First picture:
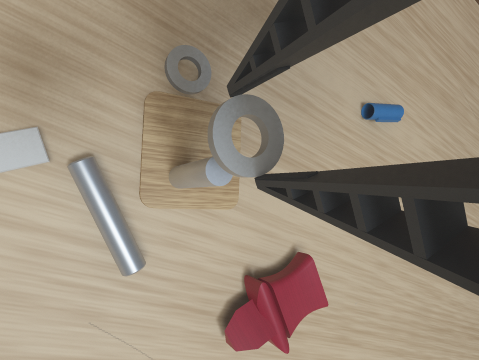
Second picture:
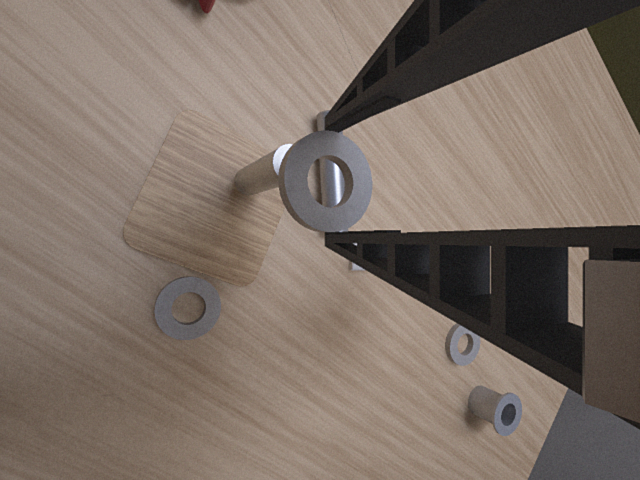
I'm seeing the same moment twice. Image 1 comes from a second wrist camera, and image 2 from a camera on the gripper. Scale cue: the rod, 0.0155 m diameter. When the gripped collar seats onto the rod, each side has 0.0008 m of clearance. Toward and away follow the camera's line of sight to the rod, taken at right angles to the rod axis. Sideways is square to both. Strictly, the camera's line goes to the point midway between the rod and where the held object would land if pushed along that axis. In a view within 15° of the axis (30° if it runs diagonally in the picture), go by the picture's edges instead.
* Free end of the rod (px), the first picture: (219, 170)
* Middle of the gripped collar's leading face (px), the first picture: (244, 137)
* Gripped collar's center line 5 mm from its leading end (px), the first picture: (250, 136)
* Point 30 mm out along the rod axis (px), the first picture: (251, 165)
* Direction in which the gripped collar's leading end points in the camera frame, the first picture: [-0.48, 0.00, 0.88]
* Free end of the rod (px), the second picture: (291, 163)
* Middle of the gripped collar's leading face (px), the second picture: (323, 183)
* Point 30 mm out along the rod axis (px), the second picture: (325, 148)
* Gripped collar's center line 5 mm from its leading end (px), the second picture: (330, 181)
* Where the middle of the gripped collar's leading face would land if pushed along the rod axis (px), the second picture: (289, 192)
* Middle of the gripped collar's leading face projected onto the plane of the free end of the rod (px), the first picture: (213, 147)
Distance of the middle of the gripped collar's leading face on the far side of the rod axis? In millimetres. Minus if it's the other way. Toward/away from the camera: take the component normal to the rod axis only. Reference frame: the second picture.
-5
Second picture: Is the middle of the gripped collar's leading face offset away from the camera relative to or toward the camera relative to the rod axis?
Toward
